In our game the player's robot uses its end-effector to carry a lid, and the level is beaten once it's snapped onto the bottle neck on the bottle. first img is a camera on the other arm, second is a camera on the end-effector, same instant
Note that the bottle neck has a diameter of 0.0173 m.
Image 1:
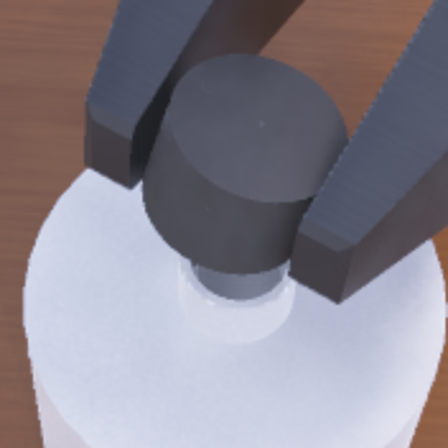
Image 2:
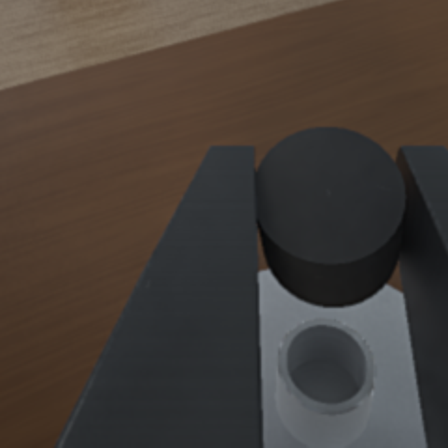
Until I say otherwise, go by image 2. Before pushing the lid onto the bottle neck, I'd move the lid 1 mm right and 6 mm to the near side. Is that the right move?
Not yet. Swing the lid's back end 4 deg right and 15 deg to the far side, pivoting on its lower end. Then make that move, and slide it straight on.
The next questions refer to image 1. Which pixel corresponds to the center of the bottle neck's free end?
[239, 255]
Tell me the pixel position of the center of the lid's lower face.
[226, 202]
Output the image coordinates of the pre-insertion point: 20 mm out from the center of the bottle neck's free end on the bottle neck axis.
[245, 185]
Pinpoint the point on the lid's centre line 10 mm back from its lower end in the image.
[247, 154]
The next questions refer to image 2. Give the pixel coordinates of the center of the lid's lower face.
[330, 238]
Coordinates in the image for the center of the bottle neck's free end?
[326, 362]
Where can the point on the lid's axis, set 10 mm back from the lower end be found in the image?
[328, 208]
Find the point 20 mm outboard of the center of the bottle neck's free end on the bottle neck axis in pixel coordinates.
[334, 288]
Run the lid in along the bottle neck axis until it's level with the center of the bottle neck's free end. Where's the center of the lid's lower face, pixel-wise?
[321, 331]
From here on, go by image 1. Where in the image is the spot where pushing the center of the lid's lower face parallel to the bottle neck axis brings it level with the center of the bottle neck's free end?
[220, 287]
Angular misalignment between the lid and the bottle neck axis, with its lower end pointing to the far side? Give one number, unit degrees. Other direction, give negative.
-9
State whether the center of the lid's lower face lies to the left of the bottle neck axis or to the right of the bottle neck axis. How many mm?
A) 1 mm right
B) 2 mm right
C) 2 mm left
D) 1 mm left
C
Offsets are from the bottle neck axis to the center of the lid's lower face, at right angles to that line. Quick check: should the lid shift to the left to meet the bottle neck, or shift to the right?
It should shift to the right.
